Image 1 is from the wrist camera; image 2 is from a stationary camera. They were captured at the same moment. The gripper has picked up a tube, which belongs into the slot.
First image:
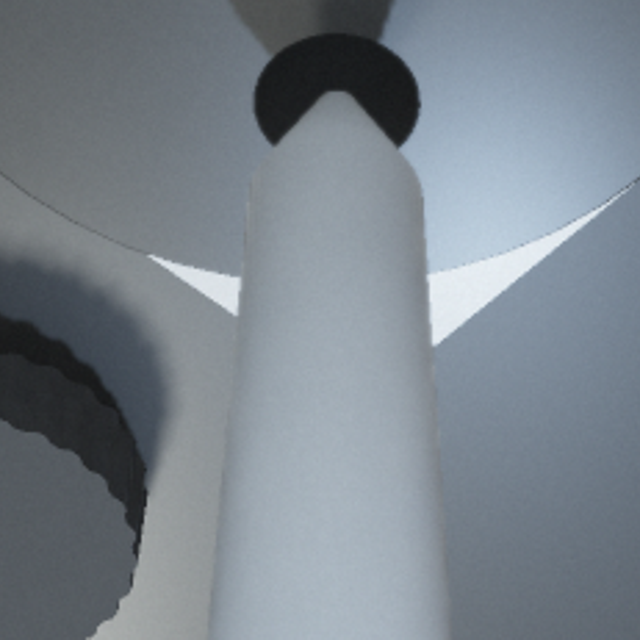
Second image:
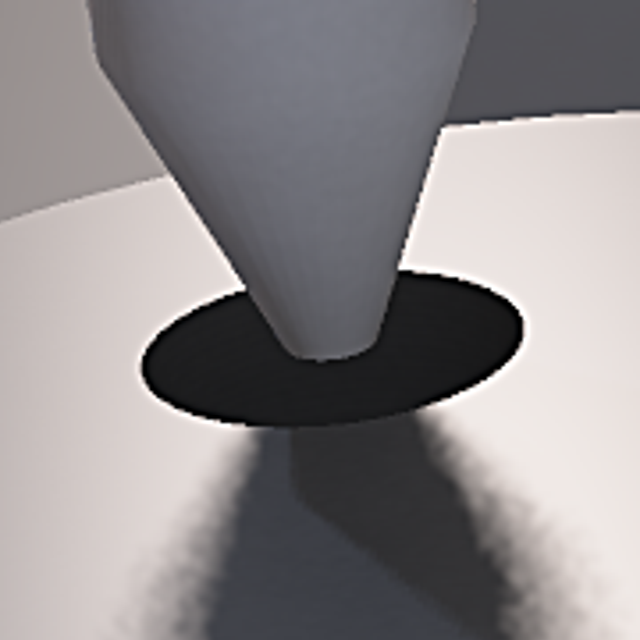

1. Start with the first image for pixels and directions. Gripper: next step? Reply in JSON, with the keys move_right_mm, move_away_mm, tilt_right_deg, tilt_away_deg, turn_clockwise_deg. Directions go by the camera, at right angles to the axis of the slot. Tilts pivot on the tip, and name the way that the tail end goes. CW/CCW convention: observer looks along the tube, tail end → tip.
{"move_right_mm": 0.0, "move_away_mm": -0.3, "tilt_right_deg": 0, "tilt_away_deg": 0, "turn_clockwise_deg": 0}
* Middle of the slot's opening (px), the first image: [336, 103]
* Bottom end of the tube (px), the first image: [336, 107]
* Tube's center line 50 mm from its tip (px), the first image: [331, 497]
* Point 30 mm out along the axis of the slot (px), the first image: [334, 306]
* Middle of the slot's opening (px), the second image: [333, 346]
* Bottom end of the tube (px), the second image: [331, 340]
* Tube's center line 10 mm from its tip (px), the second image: [301, 140]
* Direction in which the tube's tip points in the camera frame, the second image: [0.03, 0.86, 0.50]
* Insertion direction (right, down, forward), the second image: [0.03, 0.87, 0.50]
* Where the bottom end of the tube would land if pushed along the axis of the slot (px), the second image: [331, 344]
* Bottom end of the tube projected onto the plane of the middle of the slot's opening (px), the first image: [336, 106]
